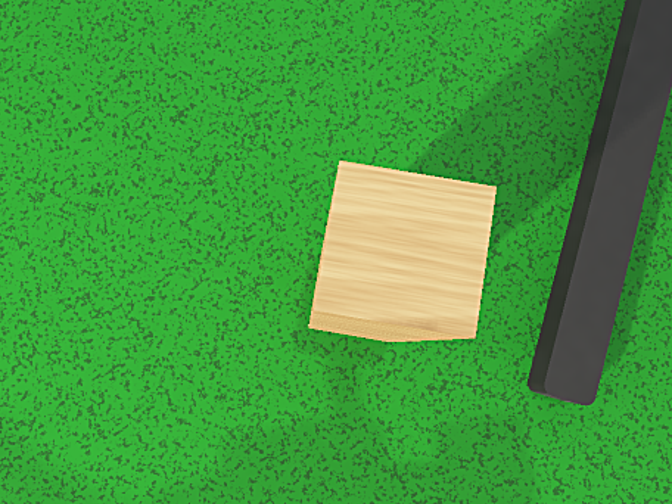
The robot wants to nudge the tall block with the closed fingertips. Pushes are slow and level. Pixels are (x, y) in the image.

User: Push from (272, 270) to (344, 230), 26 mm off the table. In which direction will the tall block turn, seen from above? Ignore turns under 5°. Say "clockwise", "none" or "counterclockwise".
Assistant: clockwise
